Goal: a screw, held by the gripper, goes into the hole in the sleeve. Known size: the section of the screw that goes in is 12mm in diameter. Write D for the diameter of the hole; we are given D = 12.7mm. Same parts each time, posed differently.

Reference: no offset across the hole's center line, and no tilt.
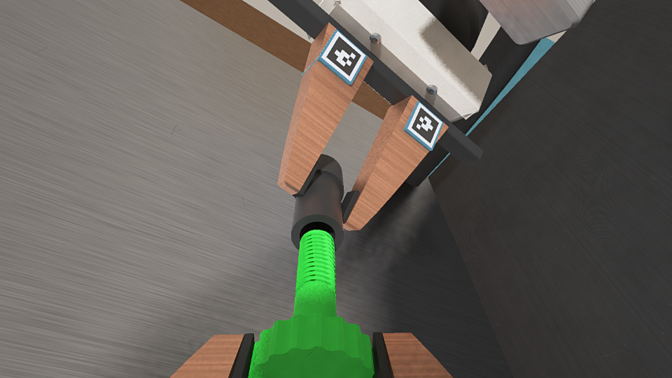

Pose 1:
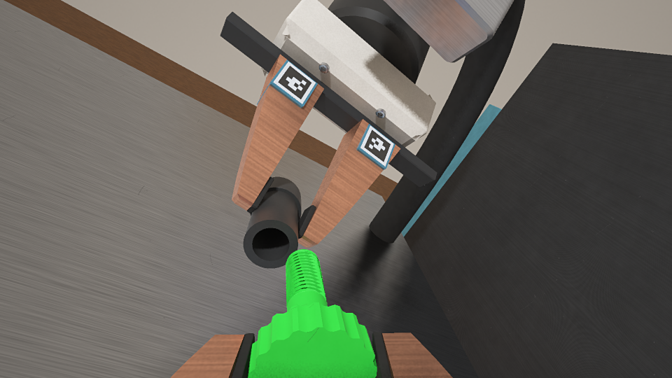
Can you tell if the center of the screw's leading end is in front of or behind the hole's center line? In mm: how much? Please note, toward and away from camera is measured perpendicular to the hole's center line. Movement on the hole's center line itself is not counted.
behind, 6.7 mm
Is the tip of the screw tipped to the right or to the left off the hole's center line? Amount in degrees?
left, 2°
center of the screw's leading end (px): (302, 263)

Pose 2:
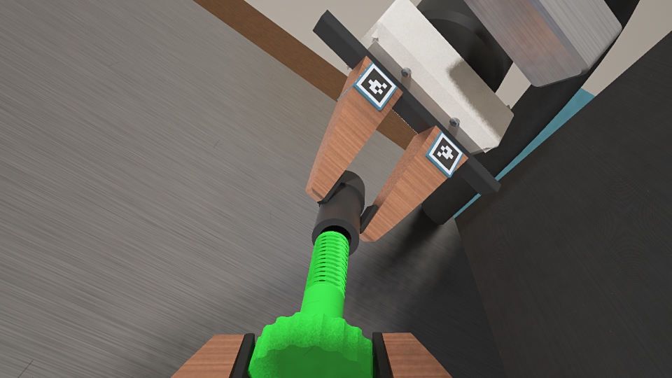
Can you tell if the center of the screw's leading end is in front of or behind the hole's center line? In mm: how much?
in front, 7.2 mm
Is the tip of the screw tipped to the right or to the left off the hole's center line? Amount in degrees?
left, 1°
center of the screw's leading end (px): (332, 244)
